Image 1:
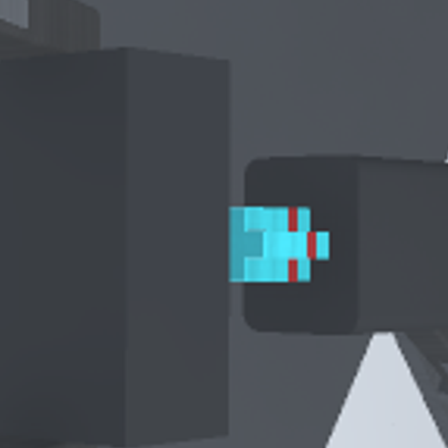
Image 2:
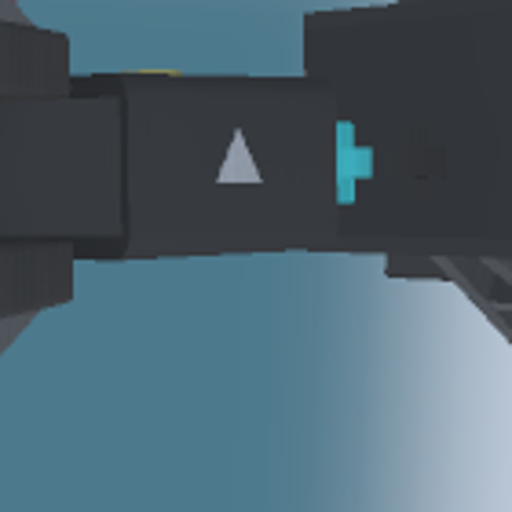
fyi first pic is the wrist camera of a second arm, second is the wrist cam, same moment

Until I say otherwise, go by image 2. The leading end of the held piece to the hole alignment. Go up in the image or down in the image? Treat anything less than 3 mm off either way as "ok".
ok
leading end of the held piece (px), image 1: x=234, y=244
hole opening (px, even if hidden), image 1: x=167, y=243
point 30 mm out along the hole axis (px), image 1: x=346, y=245
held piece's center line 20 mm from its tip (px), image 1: x=348, y=245
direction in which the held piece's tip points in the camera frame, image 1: [-0.68, 0.00, -0.73]
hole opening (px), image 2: x=416, y=161
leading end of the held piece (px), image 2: x=343, y=162
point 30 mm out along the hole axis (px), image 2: x=191, y=165
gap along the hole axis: 10.4 mm
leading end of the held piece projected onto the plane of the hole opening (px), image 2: x=416, y=161
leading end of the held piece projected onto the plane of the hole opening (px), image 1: x=167, y=243
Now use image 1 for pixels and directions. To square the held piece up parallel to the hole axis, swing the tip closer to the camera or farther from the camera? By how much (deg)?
0°
